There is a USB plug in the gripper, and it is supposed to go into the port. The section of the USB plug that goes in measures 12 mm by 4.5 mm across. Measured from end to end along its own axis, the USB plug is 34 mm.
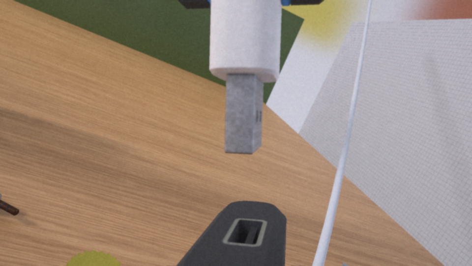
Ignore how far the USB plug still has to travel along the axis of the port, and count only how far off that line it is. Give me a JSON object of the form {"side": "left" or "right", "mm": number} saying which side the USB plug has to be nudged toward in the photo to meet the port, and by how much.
{"side": "right", "mm": 0.8}
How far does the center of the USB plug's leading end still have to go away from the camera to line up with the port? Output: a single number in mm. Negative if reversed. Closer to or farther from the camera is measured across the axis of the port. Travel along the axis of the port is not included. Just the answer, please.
5.5
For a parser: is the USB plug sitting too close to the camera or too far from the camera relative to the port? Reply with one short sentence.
It is too close to the camera.
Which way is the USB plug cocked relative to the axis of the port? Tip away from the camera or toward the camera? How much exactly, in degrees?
away, 0.2°
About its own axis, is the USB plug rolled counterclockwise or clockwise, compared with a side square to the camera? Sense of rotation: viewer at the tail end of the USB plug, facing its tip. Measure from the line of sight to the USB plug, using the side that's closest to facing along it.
clockwise
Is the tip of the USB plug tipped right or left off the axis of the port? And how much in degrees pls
left, 0.1°
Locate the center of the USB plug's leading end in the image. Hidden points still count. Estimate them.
(244, 149)
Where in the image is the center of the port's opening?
(246, 231)
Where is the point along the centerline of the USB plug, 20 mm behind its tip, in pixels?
(248, 29)
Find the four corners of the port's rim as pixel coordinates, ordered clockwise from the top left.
(239, 219), (263, 221), (255, 245), (226, 242)
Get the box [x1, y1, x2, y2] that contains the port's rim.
[226, 219, 263, 245]
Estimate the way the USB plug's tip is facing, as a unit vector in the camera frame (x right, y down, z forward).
[-0.03, 1.00, 0.06]
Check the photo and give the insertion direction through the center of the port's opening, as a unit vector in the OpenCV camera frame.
[-0.03, 1.00, 0.05]
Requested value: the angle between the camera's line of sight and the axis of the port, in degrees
70.3°
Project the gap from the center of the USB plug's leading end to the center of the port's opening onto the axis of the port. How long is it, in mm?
15.8 mm
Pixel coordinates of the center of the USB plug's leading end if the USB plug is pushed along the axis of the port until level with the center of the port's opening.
(241, 242)
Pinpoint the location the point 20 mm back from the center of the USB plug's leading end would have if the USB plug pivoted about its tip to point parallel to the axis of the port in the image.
(248, 29)
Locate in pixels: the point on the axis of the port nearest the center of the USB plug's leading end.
(249, 147)
